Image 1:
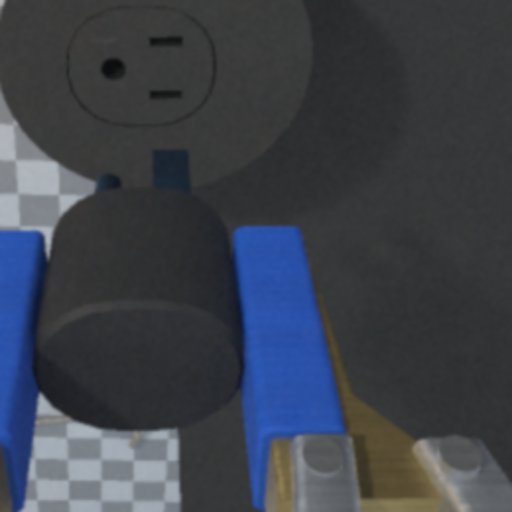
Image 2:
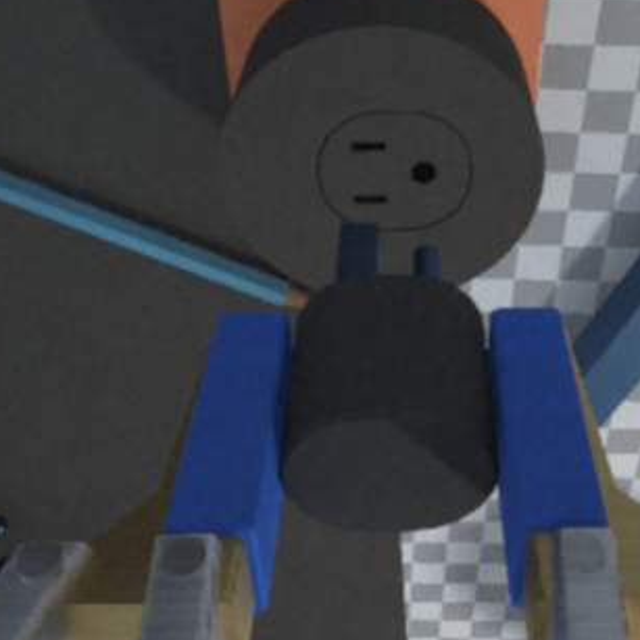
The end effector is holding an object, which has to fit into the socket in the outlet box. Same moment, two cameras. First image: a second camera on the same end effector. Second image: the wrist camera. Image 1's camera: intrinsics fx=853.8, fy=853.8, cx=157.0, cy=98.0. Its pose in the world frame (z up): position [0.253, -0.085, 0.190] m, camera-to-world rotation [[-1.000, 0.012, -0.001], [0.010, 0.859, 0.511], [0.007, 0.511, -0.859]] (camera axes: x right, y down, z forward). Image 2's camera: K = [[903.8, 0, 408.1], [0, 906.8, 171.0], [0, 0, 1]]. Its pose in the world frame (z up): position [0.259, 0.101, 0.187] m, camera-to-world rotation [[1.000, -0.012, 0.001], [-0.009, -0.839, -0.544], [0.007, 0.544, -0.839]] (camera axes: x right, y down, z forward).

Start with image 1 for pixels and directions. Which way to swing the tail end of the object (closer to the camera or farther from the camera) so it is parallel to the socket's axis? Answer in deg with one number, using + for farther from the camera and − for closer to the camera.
2

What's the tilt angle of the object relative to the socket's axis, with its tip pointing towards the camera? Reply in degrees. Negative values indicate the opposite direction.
-2

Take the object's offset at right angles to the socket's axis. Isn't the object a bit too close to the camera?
No

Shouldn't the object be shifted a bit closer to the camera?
Yes
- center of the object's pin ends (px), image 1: (141, 182)
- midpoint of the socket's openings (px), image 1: (141, 68)
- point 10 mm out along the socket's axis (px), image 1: (141, 93)
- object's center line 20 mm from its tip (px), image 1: (140, 254)
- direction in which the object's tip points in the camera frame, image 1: [-0.01, -0.49, 0.87]
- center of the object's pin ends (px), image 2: (391, 254)
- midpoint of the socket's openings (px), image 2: (394, 173)
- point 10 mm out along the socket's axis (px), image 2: (394, 201)
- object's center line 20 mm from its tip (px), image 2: (390, 340)
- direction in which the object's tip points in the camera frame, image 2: [-0.01, -0.57, 0.82]
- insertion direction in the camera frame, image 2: [-0.01, -0.54, 0.84]
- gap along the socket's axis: 32.9 mm
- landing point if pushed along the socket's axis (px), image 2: (392, 151)
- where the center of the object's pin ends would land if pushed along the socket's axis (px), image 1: (143, 90)
